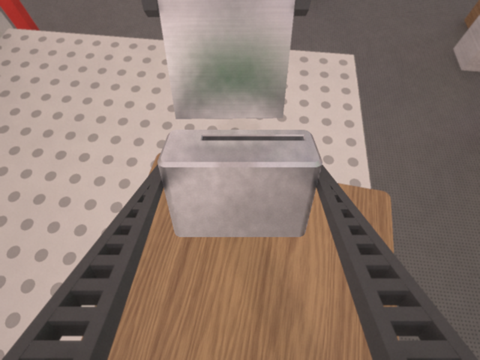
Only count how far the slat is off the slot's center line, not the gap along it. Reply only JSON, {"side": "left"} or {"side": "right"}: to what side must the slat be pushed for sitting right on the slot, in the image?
{"side": "right"}
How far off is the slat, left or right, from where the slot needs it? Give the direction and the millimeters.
9.8 mm left
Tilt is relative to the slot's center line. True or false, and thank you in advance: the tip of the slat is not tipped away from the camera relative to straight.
True
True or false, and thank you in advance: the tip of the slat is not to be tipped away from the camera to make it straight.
False
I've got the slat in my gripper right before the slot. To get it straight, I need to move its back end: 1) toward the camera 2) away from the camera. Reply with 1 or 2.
1
